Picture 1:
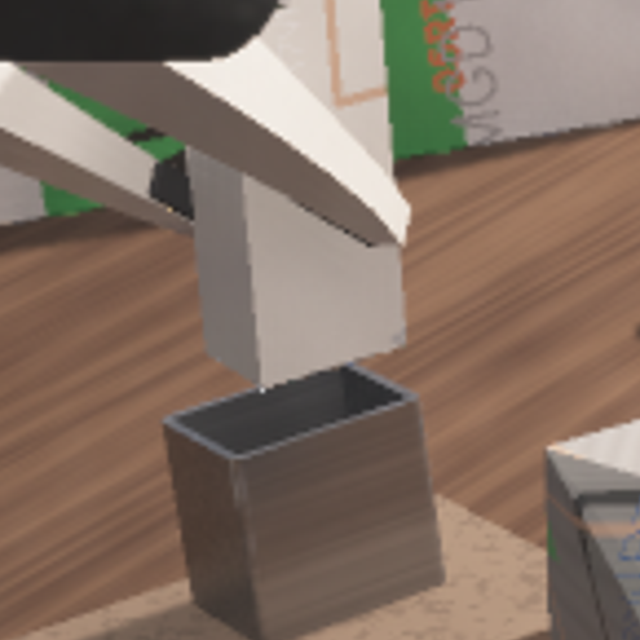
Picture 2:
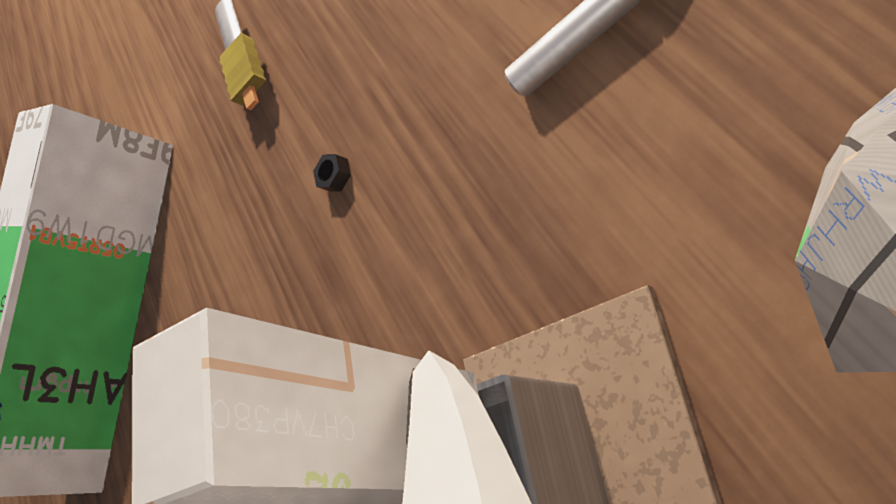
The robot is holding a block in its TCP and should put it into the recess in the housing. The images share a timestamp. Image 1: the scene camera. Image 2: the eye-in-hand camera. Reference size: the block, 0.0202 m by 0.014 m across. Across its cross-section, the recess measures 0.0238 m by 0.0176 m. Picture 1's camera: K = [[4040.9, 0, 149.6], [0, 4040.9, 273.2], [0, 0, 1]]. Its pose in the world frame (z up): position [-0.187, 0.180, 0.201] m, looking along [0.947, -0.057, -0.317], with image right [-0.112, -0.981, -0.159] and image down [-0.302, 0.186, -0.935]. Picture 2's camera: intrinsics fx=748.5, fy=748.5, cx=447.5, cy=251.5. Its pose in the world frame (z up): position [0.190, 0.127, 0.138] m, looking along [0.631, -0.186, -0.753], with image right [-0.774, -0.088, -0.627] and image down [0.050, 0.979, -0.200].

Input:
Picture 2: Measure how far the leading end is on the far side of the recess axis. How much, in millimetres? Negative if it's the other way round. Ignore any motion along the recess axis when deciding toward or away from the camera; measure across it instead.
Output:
0.8
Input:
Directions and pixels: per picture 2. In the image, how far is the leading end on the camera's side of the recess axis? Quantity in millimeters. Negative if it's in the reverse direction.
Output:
-0.8
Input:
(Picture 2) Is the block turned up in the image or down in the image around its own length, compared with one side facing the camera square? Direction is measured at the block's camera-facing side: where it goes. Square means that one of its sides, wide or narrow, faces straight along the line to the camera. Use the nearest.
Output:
Up
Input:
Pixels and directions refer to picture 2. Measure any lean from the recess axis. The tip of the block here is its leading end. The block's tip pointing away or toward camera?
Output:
away
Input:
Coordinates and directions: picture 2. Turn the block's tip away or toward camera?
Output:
toward
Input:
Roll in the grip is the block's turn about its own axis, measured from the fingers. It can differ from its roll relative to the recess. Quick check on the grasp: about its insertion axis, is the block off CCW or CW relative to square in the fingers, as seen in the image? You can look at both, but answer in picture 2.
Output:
CW
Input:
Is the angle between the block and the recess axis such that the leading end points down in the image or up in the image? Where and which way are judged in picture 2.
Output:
Down
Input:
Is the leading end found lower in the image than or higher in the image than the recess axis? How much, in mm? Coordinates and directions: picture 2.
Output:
Higher, 3.3 mm
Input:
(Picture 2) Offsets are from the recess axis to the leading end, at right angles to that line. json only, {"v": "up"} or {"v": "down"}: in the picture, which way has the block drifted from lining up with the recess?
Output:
{"v": "up"}
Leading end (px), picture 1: (306, 353)
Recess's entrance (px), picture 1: (289, 408)
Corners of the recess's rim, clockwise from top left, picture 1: (170, 418), (339, 362), (409, 397), (237, 455)
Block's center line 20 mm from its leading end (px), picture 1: (292, 199)
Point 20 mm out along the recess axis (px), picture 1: (264, 253)
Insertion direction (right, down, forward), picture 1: [0.16, 0.93, 0.32]
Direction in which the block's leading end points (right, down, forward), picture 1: [0.10, 0.93, 0.36]
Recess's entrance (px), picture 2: (479, 460)
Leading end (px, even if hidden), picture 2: (454, 441)
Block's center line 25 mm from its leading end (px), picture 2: (357, 430)
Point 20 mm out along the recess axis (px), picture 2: (403, 461)
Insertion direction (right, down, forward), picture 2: [0.63, 0.20, 0.75]
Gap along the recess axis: 6.1 mm
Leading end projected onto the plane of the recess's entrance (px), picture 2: (475, 441)
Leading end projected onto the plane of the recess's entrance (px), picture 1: (313, 399)
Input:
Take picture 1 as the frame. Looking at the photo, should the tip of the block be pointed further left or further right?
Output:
It should be pointed further right.
